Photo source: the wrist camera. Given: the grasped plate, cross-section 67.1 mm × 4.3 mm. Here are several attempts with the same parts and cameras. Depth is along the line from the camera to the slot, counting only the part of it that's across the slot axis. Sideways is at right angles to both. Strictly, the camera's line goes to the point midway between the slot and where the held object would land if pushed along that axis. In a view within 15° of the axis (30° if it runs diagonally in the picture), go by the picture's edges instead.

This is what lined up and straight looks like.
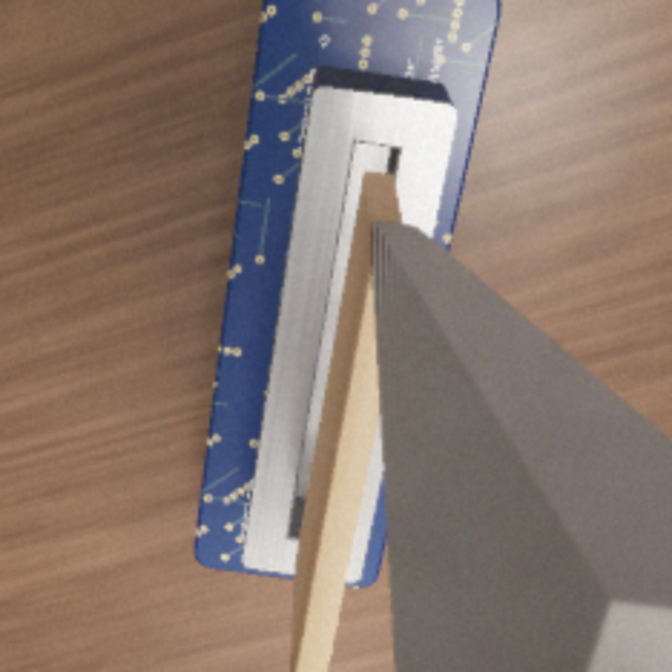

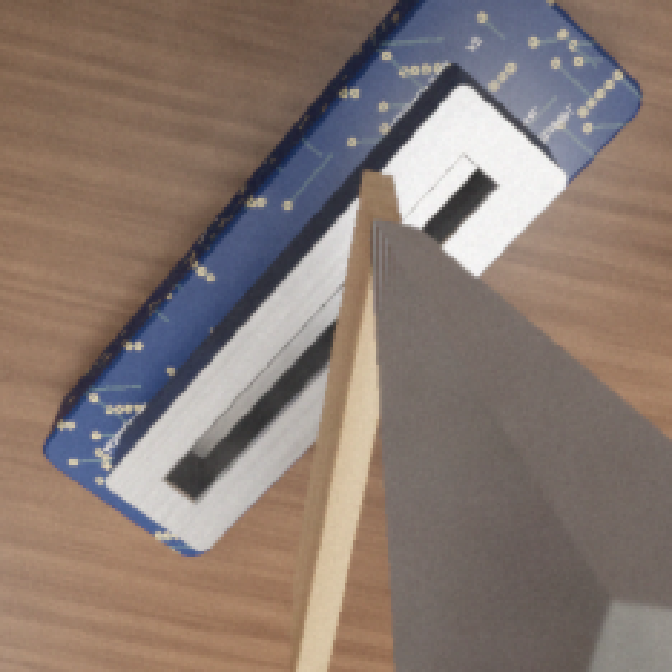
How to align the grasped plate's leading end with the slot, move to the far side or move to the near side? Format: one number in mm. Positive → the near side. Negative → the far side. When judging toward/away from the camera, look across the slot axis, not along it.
6.4
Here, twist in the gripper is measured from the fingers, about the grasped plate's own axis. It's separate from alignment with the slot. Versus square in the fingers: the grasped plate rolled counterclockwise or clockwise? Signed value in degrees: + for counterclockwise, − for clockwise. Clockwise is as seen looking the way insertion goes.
0.0
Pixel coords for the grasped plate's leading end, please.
[339, 387]
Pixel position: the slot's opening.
[318, 343]

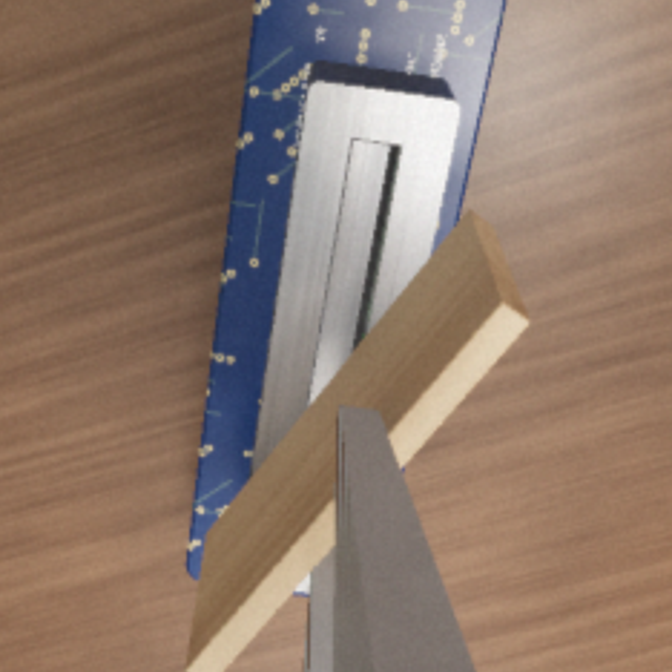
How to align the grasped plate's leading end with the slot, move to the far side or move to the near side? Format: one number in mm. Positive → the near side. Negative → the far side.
2.9
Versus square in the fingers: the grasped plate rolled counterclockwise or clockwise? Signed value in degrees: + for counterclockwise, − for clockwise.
-27.2
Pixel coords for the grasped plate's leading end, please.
[338, 390]
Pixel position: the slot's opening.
[336, 368]

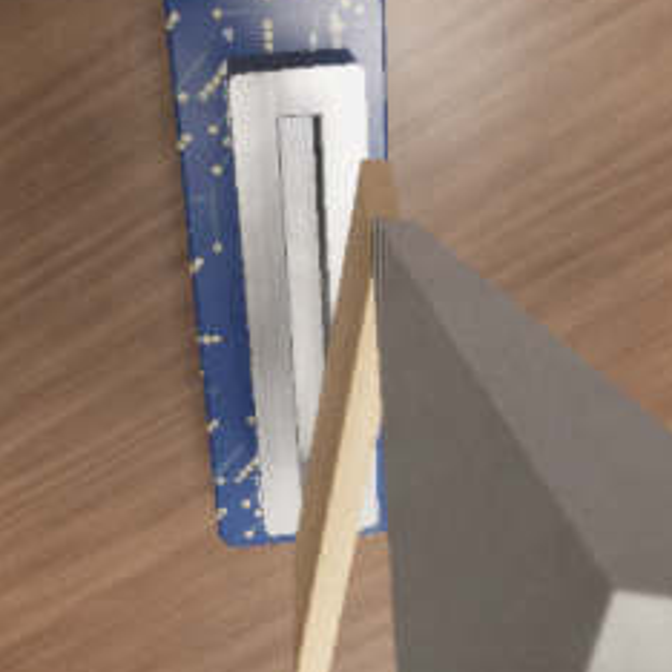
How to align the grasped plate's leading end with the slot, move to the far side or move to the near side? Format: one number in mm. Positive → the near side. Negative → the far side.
-1.7
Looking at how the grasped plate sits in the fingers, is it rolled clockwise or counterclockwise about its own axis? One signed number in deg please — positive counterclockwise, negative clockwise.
0.7
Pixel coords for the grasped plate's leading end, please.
[338, 370]
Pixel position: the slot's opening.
[310, 322]

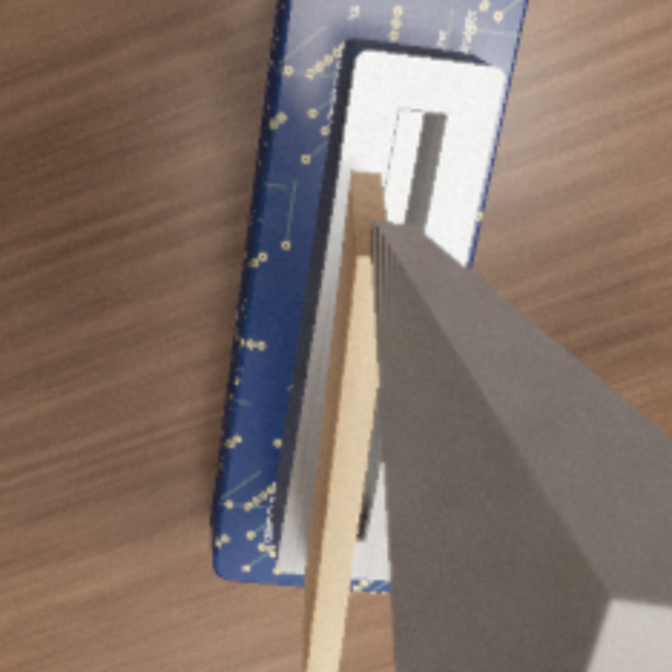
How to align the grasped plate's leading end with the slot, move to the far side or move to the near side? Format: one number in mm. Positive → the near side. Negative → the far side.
3.1
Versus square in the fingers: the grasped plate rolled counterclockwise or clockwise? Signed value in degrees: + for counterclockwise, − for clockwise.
3.1
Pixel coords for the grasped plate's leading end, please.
[339, 387]
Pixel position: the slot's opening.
[380, 343]

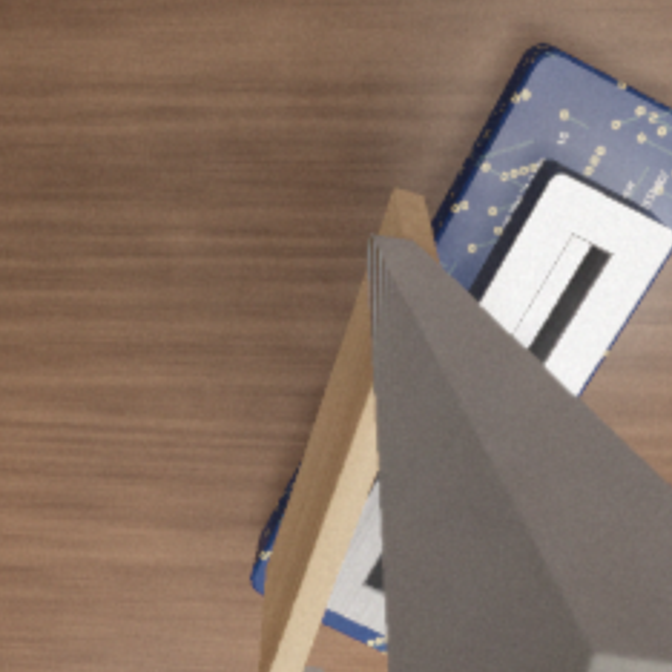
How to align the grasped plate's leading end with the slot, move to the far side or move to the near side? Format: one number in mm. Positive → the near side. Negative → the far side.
-11.6
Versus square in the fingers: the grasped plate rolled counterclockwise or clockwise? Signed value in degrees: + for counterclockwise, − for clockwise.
-7.8
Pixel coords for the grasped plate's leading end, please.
[337, 397]
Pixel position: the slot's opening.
[479, 430]

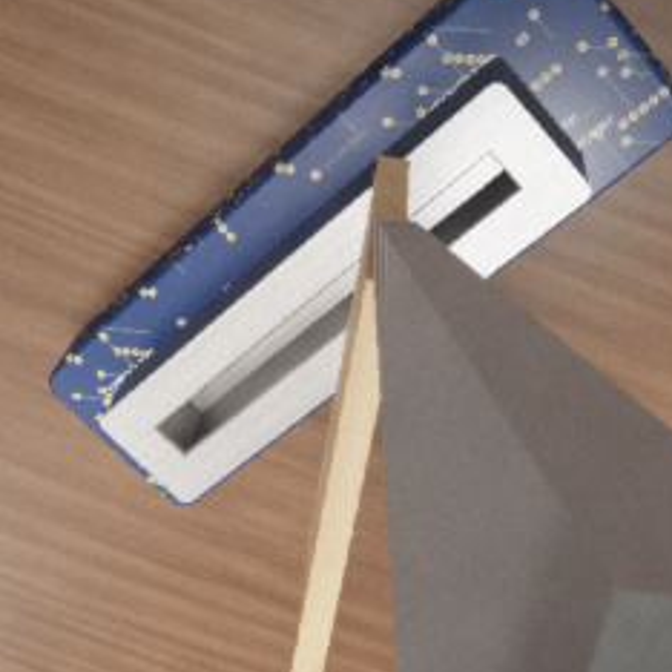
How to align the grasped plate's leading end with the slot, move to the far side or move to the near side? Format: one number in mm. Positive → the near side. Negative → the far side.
4.5
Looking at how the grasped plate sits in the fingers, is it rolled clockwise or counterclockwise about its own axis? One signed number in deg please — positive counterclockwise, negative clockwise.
0.1
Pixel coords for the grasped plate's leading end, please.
[354, 366]
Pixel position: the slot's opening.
[323, 318]
